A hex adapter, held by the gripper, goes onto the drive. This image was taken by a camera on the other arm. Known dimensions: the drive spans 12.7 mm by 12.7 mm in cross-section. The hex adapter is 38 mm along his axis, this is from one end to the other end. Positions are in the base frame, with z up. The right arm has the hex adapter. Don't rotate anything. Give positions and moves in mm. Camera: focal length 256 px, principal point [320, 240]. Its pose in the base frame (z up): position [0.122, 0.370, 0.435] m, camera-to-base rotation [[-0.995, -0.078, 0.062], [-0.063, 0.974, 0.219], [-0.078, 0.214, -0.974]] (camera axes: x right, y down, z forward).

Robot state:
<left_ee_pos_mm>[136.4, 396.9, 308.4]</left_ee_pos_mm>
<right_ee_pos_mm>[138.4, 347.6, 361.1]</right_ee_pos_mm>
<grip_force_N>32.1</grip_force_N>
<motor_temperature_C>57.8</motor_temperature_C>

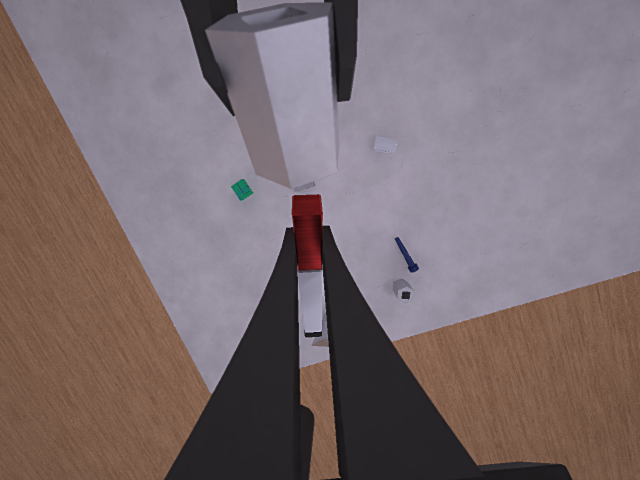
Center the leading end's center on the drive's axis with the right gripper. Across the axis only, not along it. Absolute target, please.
[137.2, 345.0, 357.8]
